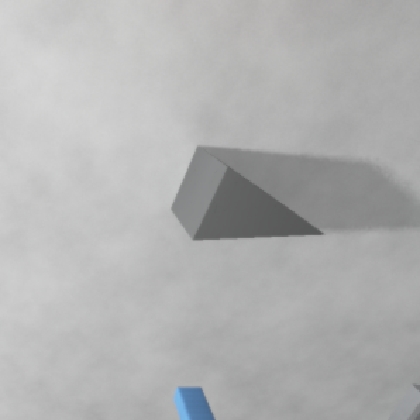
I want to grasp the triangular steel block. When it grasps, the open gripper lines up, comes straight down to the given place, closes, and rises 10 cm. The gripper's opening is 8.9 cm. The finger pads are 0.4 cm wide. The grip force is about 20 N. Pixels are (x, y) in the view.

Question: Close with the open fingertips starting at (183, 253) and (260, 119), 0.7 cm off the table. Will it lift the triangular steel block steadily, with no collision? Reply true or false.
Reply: true
